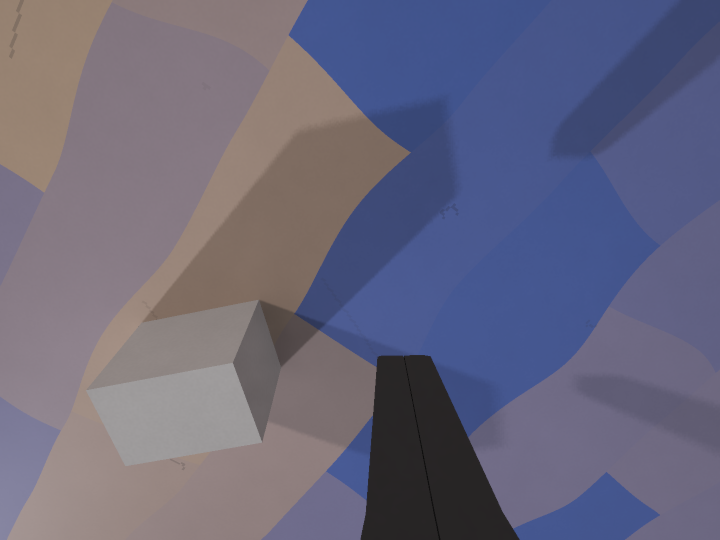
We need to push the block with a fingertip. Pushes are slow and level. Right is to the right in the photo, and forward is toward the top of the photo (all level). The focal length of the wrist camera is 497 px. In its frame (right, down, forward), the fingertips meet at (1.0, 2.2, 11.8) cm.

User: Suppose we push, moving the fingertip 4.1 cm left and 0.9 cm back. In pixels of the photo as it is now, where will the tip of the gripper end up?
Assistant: (233, 395)

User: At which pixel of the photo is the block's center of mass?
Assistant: (196, 377)

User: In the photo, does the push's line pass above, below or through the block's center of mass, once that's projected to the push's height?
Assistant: Through it

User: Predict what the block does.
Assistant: It slides along with almost no turn.

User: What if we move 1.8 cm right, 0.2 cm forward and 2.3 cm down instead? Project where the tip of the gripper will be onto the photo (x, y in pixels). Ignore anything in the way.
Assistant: (461, 311)
